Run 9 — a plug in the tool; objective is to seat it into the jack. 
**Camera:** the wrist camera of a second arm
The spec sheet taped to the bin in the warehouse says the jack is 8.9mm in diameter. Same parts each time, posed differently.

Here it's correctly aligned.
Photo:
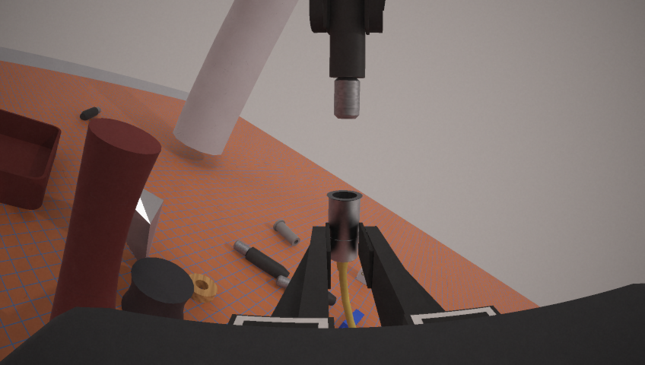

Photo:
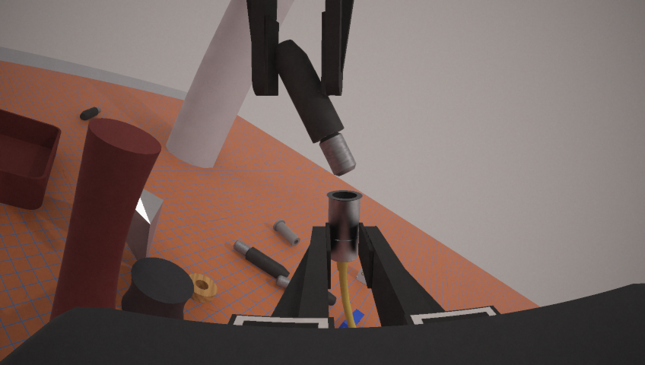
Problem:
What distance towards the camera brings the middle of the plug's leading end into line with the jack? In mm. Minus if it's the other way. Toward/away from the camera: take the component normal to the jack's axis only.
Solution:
-1.4
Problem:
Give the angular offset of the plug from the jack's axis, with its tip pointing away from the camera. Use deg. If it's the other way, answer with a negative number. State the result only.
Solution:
-8.8
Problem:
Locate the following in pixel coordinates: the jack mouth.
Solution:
[344, 195]
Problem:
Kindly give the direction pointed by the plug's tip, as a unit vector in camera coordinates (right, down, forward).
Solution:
[0.44, 0.90, 0.06]
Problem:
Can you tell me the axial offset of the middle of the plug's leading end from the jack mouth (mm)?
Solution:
8.6 mm

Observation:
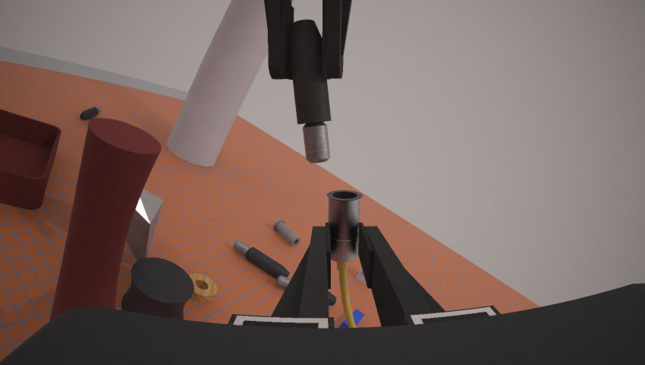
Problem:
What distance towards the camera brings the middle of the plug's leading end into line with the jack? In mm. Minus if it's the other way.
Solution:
+3.5
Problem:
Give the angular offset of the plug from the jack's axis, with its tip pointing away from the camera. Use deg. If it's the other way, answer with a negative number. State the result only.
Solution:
-3.7
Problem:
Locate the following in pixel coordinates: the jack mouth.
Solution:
[344, 195]
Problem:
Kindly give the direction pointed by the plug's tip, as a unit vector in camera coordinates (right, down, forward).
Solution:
[0.10, 0.98, 0.18]
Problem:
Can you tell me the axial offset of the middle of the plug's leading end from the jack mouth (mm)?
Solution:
11.2 mm

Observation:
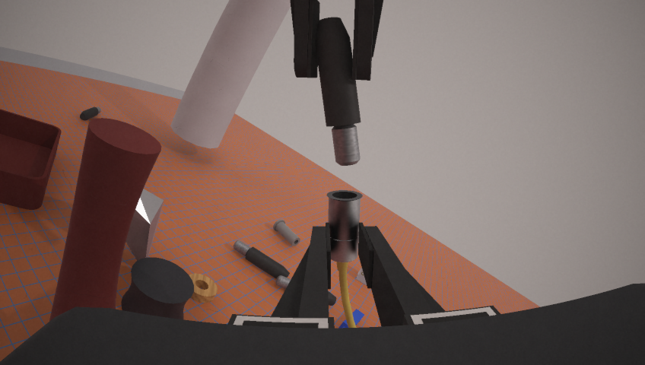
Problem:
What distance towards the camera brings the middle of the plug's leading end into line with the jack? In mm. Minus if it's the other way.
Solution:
+1.3
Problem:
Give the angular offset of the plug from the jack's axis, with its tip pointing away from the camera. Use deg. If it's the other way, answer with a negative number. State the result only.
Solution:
-0.3
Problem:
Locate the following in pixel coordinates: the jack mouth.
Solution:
[344, 195]
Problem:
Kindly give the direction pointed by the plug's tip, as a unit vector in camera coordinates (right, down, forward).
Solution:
[0.13, 0.96, 0.23]
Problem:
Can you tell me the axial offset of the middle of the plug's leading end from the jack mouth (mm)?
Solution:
11.1 mm

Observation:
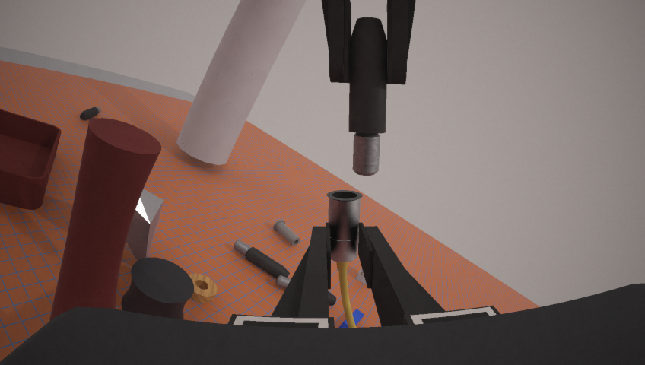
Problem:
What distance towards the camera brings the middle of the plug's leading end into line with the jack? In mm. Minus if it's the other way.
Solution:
-4.9
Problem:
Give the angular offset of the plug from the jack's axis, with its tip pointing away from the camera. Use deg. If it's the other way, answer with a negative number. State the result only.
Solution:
0.0
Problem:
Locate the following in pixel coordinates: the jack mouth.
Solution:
[344, 195]
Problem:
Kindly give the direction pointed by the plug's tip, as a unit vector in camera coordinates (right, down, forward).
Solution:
[-0.01, 0.97, 0.25]
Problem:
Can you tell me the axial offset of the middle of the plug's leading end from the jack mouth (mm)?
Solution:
9.2 mm

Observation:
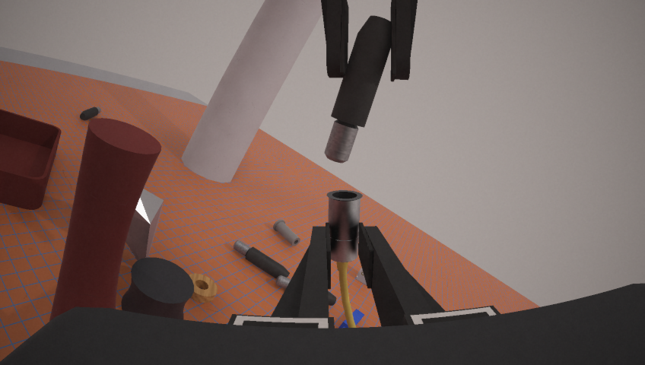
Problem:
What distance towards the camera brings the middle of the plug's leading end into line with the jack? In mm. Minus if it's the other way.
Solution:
+0.1
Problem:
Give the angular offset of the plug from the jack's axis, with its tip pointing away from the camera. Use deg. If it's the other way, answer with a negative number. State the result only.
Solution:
+1.7
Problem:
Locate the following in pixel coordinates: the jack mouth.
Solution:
[344, 195]
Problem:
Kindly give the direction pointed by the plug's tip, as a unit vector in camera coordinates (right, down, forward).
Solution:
[-0.30, 0.91, 0.28]
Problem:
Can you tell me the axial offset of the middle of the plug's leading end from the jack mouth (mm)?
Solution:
12.6 mm

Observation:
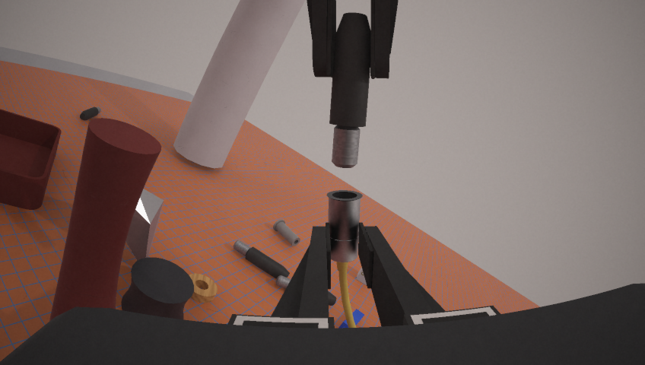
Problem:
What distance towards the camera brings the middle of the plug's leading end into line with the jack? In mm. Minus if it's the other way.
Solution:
-3.2
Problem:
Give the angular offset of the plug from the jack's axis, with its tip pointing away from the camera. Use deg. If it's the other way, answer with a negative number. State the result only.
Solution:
+0.3
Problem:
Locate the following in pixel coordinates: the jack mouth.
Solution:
[344, 195]
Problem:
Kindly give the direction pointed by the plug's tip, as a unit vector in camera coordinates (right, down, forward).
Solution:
[-0.07, 0.96, 0.26]
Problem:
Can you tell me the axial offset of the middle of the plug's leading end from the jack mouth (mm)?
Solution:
11.1 mm

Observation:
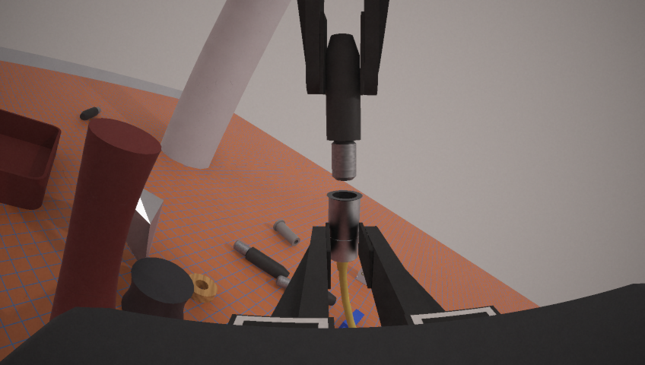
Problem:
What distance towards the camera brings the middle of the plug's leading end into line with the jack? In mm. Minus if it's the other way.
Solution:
+1.4
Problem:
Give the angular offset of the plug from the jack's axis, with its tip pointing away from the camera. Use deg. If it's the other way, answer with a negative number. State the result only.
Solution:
-3.3
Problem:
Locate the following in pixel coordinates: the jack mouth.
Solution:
[344, 195]
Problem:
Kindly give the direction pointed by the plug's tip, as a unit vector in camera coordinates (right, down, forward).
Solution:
[0.02, 0.98, 0.19]
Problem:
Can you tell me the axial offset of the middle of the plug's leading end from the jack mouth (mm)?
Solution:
5.4 mm
